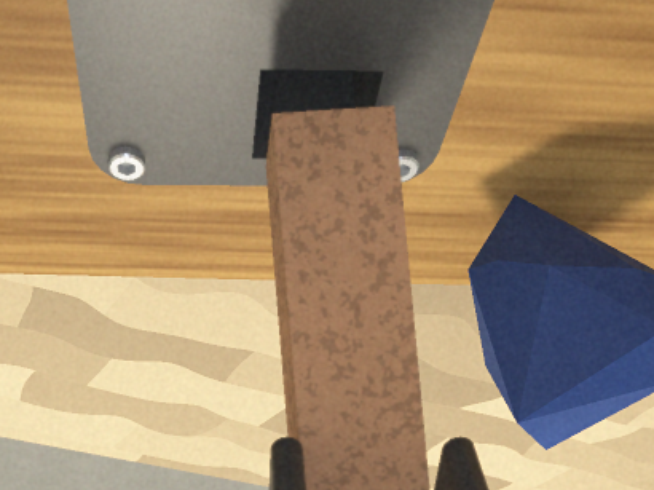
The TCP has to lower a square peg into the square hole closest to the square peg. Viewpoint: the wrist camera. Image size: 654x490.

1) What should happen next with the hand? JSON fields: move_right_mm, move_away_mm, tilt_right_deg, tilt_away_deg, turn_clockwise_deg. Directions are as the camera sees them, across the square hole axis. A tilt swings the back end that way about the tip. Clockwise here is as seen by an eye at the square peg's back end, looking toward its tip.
{"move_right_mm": -1.4, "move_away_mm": 2.8, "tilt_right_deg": 0, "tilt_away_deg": -18, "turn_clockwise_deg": 3}
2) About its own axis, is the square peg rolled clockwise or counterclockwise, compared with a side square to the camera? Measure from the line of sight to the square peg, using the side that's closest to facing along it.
Clockwise
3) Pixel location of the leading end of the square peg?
(326, 138)
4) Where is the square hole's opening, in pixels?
(314, 117)
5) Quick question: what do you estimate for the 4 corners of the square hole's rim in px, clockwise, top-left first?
(260, 69), (384, 71), (361, 159), (251, 158)
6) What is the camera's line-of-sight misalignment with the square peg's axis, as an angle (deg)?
65°
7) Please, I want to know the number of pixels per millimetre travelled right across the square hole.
7.0
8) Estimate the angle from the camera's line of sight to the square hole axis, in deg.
46°
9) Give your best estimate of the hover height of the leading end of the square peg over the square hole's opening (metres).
0.007 m
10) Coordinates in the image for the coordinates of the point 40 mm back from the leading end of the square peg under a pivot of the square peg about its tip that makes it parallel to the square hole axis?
(349, 397)
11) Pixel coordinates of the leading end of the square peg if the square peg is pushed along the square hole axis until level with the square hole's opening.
(322, 101)
